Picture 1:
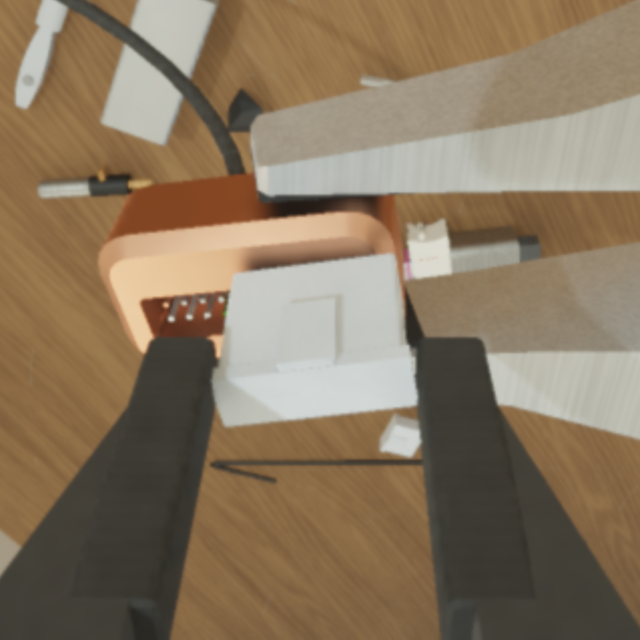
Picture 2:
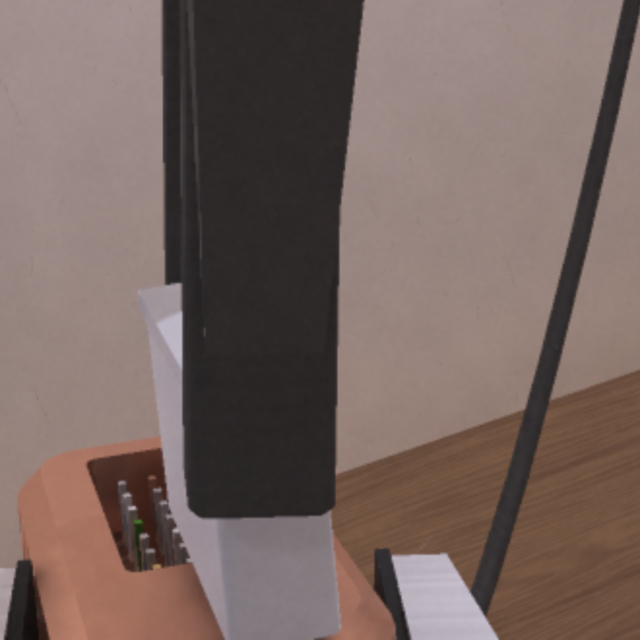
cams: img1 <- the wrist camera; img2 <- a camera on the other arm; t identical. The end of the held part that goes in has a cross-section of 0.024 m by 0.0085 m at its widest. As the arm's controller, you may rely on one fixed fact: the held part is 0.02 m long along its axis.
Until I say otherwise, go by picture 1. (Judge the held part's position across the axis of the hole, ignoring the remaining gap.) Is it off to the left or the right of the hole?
right
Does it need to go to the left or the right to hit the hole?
left
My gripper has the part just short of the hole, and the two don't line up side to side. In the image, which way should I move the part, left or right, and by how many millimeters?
Left, 13.4 mm
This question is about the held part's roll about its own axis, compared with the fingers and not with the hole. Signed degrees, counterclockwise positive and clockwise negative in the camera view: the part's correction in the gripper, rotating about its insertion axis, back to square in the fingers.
-9°
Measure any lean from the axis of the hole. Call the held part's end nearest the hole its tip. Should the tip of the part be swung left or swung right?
It should be swung right.
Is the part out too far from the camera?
No
